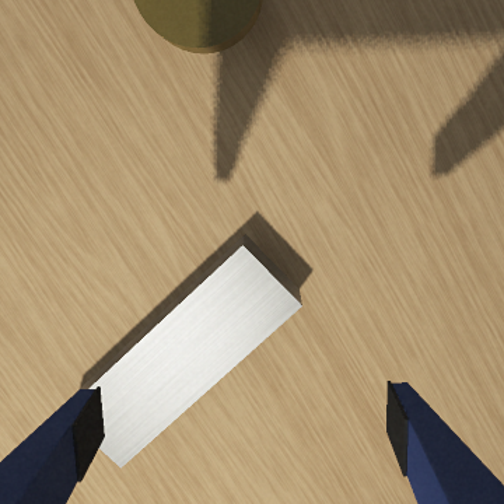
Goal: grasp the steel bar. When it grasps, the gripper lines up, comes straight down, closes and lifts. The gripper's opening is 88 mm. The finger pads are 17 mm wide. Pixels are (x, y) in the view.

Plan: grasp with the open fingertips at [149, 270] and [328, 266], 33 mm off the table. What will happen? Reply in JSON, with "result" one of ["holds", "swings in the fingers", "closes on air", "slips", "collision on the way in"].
{"result": "closes on air"}
